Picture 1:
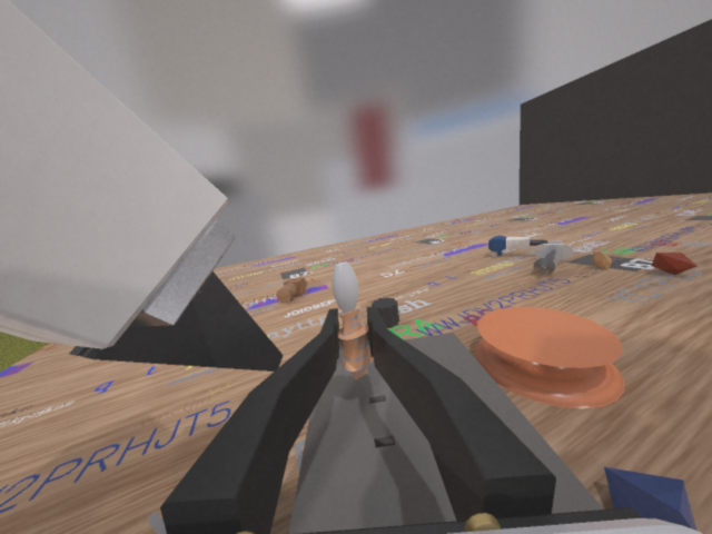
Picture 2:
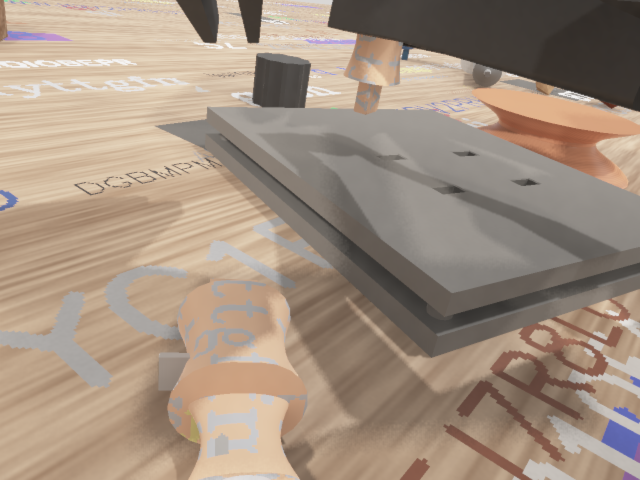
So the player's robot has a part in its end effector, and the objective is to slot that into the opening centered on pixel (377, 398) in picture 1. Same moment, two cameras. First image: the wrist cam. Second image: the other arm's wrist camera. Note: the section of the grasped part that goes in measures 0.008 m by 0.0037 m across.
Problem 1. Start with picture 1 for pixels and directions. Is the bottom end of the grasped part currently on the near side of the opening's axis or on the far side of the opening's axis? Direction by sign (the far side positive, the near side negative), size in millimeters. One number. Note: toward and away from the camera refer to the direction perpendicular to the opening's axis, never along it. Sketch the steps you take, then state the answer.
Picture 1: leading end at (359, 374), opening at (377, 398)
Picture 2: leading end at (365, 111), opening at (391, 156)
Let g be the gap along the axis, d the offset away from picture 1's camera, and s the offset to the right in picture 1
s ≈ -7.2 mm
In picture 1 it looks 12.5 mm out along the axis: 0.73 g + 0.68 d + 0.02 s = 12.5
In picture 2 it looks 10.7 mm out along the axis: 0.96 g + 0.2 d + 0.2 s = 10.7
Solving: g = 11.3 mm, d = 6.5 mm
So: 6.5
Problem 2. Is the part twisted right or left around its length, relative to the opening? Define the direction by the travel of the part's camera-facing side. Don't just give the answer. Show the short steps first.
Across its leading end, its midline runs from (353, 378) to (365, 371)
Matched to the opening, that would run from (352, 375) to (367, 373)
So it's rolled about 30° right
So: right
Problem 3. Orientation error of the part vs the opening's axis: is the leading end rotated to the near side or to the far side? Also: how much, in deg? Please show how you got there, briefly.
If it were straight, the part would be seen about 52° from end-on
It's seen about 52° from end-on
Its top leans 52 - 52 = 0°
So: 0°
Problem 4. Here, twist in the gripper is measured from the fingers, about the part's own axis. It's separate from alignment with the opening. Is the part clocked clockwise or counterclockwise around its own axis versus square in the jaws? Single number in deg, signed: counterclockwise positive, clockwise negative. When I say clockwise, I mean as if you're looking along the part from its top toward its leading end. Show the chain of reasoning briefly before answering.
Across its leading end, its midline runs from (353, 378) to (365, 371)
Square in the fingers, that would run from (352, 375) to (367, 373)
So it's rolled about 30° counterclockwise
So: 30
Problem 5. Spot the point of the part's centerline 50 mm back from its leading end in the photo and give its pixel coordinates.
(345, 288)
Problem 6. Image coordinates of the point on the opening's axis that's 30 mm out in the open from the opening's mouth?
(369, 349)
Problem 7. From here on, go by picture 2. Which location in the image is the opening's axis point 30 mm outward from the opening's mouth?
(416, 46)
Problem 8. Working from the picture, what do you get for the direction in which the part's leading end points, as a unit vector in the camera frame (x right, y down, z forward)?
[-0.16, 0.88, 0.45]
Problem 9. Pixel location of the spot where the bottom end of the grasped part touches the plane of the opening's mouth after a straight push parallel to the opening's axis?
(357, 150)
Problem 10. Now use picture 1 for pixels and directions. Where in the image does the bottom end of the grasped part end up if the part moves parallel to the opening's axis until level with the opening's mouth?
(362, 392)
